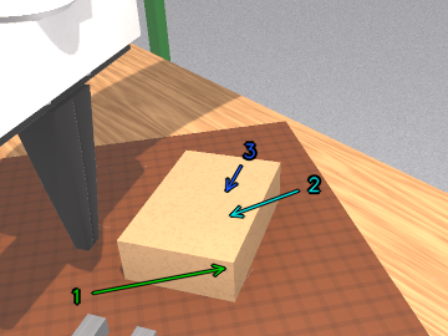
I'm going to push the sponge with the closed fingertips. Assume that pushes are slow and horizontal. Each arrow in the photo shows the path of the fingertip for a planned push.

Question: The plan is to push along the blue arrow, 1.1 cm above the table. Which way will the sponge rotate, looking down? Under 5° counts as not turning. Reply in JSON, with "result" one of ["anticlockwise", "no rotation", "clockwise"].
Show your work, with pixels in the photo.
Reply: The push goes from (241, 166) to (227, 190).
In the photo, it goes mostly down.
The center of mass is at (207, 217). Projected to the push's height, it's at (208, 221).
The push's line passes through the center of mass.
Pushing down, through the center of mass, slides it with almost no turn.
Answer: {"result": "no rotation"}
